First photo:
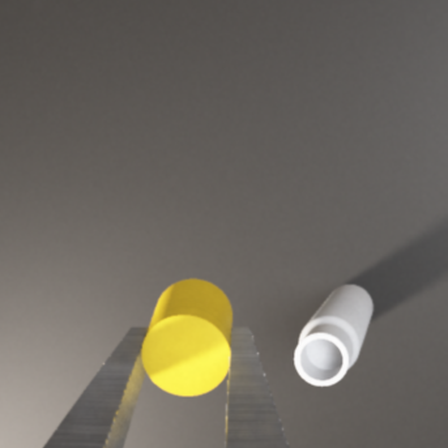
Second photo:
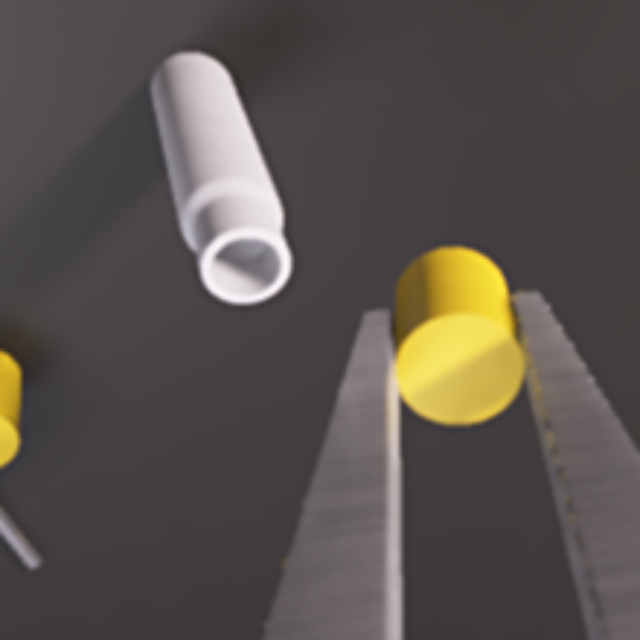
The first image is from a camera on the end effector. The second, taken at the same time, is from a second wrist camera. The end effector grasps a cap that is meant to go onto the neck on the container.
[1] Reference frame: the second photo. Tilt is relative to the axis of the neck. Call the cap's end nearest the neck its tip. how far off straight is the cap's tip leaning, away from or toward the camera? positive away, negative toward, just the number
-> +13°

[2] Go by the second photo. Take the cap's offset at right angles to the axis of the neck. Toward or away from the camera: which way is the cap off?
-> Away from the camera

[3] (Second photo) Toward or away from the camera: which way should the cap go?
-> Toward the camera

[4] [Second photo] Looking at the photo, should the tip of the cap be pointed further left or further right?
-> It should be pointed further left.

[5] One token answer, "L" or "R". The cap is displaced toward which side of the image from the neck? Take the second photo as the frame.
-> R
